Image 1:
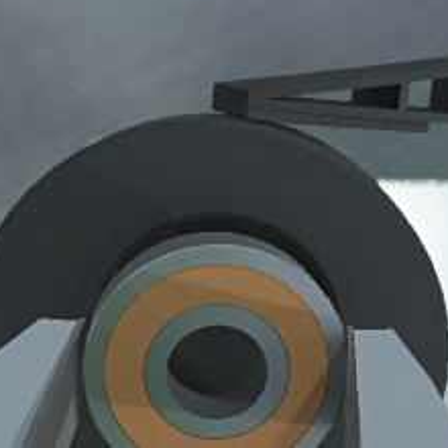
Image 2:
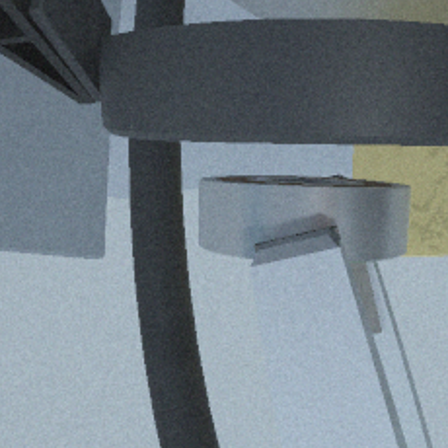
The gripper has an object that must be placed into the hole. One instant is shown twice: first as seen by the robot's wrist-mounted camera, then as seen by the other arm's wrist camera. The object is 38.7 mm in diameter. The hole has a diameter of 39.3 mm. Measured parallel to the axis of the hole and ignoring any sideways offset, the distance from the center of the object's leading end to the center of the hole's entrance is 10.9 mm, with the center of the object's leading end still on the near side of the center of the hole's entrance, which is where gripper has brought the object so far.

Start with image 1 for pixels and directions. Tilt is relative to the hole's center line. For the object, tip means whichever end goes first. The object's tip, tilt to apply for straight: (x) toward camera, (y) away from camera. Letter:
x

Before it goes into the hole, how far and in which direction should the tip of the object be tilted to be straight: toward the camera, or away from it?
3° toward the camera

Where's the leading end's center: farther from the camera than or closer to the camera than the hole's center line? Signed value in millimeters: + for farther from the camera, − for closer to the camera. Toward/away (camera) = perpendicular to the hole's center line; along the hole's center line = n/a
0.0

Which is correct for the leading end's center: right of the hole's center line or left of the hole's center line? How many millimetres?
0.0 mm

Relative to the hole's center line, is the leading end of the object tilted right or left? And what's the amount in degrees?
6 degrees left
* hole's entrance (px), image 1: (216, 332)
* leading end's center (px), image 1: (212, 351)
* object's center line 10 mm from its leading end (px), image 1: (216, 368)
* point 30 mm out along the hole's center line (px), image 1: (204, 389)
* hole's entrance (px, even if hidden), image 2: (305, 121)
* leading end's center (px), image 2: (305, 180)
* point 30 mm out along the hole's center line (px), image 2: (304, 279)
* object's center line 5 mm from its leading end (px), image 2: (304, 207)
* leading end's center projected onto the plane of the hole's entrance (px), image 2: (305, 121)
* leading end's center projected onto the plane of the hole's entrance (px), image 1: (215, 332)
